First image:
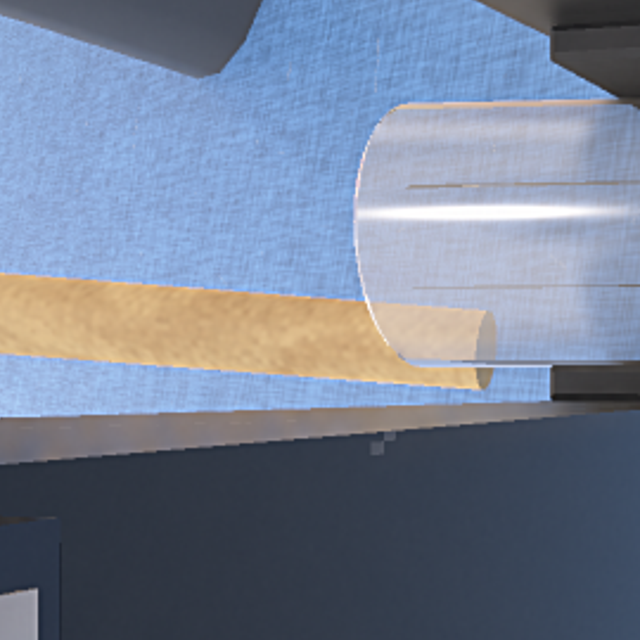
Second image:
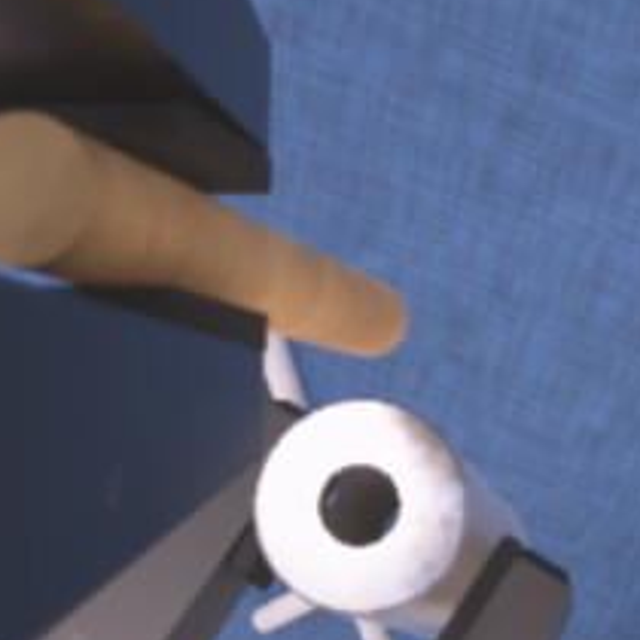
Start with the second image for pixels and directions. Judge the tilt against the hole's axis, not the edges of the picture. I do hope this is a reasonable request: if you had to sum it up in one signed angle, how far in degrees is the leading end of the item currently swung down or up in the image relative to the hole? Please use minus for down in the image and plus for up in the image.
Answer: +9°
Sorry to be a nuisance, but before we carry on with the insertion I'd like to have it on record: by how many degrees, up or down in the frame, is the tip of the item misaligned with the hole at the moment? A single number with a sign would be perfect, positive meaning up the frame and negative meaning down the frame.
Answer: +9°
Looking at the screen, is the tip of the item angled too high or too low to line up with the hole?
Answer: Too high
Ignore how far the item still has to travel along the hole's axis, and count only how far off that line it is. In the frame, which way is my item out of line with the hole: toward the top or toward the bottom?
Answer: top
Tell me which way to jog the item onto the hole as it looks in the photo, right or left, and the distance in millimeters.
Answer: Left, 1 millimeter
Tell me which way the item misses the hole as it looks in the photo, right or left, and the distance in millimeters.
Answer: Right, 1 millimeter
